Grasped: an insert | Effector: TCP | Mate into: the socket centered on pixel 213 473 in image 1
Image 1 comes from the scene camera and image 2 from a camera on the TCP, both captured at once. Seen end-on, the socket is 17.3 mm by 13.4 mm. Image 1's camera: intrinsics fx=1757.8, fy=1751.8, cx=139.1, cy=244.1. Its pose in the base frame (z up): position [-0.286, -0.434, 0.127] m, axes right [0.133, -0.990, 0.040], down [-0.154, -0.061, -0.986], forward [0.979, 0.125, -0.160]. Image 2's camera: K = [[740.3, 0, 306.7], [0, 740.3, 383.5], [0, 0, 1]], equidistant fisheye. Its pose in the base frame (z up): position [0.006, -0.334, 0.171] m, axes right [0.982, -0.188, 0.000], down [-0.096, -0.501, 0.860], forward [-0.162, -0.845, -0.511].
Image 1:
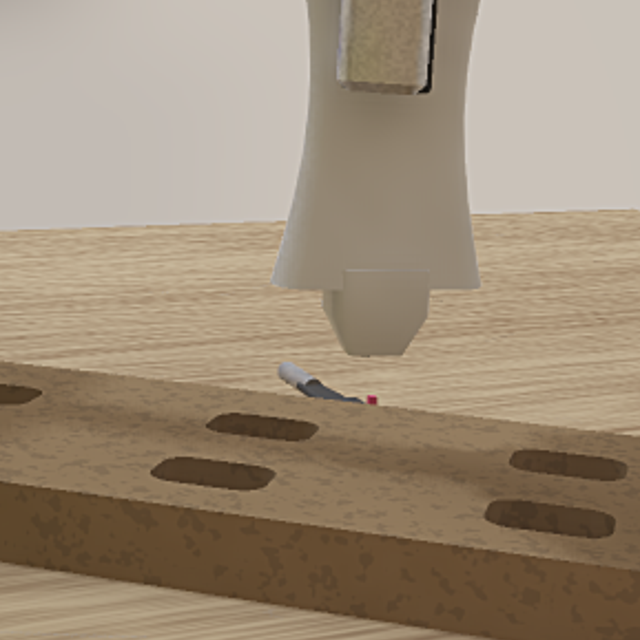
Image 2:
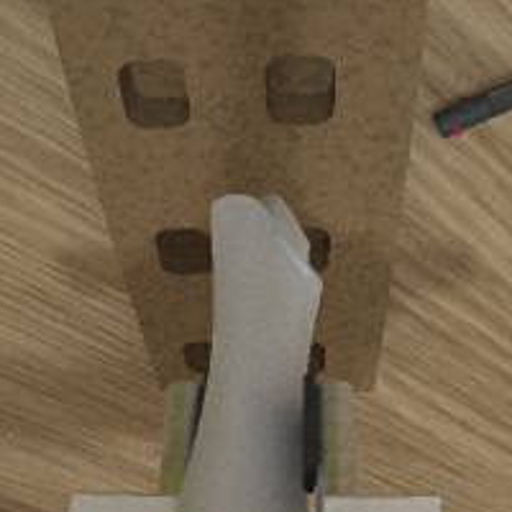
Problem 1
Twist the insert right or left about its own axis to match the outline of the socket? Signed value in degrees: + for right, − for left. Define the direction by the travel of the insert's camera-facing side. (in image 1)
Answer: -27

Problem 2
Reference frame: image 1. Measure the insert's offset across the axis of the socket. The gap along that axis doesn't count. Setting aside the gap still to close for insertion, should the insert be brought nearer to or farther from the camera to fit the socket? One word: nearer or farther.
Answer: nearer

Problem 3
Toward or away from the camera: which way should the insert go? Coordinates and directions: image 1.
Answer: Toward the camera

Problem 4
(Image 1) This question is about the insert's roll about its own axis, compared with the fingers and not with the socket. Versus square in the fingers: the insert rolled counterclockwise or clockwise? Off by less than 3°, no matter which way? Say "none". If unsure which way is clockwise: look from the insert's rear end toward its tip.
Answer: Counterclockwise
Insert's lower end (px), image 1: (372, 351)
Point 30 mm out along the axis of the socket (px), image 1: (223, 270)
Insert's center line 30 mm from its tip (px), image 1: (383, 157)
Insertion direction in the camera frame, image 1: [-0.04, 0.99, 0.16]
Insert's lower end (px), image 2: (272, 210)
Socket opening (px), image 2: (154, 95)
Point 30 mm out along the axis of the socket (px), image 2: (130, 202)
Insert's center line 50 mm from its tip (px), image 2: (256, 440)
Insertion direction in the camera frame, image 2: [0.00, -0.86, 0.51]
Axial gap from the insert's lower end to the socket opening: 15 mm
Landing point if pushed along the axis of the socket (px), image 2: (274, 158)
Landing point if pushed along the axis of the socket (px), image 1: (366, 449)

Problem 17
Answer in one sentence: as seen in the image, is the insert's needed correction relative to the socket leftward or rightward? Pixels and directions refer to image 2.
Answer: Its needed correction is leftward.

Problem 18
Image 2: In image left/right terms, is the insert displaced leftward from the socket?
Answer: No

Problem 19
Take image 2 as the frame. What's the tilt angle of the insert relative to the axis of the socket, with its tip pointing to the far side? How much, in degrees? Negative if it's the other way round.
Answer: 0
